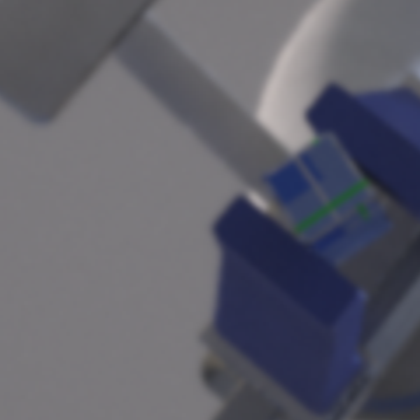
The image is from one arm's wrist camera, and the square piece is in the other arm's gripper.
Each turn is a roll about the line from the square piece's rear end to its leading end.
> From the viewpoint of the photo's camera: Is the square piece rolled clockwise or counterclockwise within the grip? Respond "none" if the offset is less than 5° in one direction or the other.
clockwise
